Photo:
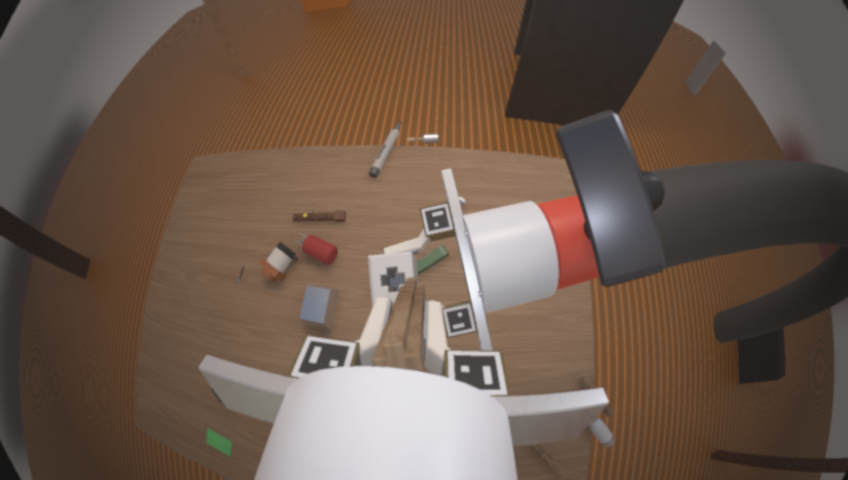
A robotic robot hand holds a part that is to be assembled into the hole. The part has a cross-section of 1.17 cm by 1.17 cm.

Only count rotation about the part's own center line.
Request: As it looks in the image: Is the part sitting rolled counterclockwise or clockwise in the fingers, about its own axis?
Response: Counterclockwise
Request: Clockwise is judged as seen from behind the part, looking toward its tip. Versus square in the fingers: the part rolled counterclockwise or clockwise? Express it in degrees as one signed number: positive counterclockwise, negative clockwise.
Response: 13.3
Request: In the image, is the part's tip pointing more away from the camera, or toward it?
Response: Away
